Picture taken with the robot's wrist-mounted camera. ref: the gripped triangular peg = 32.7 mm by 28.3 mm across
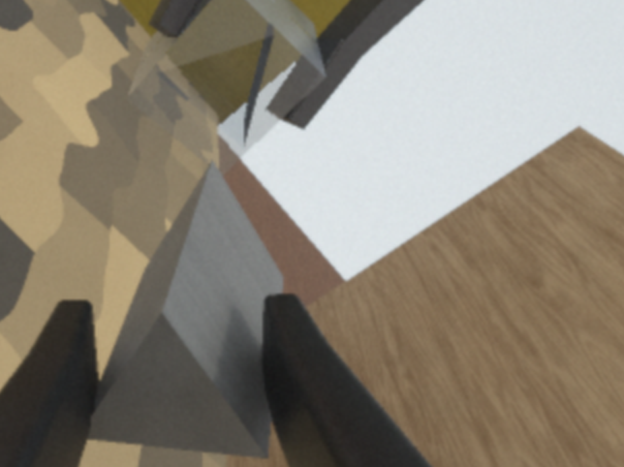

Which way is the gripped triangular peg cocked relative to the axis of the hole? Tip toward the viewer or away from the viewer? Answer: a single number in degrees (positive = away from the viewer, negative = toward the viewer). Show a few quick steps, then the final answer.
If it were straight, the gripped triangular peg would be seen about 34° from end-on
It's seen about 31° from end-on
Its rear end leans 34 - 31 = 3° toward the viewer, so its tip points away from the viewer
Answer: +3

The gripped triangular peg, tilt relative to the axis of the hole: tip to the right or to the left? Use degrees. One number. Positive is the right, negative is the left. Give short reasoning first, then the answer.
Tip at (212, 237)
50 mm back along its center line: (172, 387)
If it were straight, that would be at (199, 405)
The difference has a component of 27.7 px to the left
At about 6.0 px/mm, that's 27.7 / 6.0 = 4.6 mm
Its rear end leans asin(4.6 / 50) = 5° that way, so its tip points to the right
Answer: +5

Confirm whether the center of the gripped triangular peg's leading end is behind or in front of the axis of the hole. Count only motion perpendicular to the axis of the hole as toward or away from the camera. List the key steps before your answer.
Tip at (212, 237), hole at (224, 88)
Gap along the axis ≈ 60.9 mm
Pushed straight in, it lands at (222, 122)
Its miss has a component of 34.1 px away from the viewer
Scale that way ≈ 3.27 px/mm
Offset = 34.1 / 3.27 = 10.4 mm
Answer: Behind

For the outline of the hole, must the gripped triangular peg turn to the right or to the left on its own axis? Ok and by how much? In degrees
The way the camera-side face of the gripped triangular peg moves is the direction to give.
Right, 43 degrees
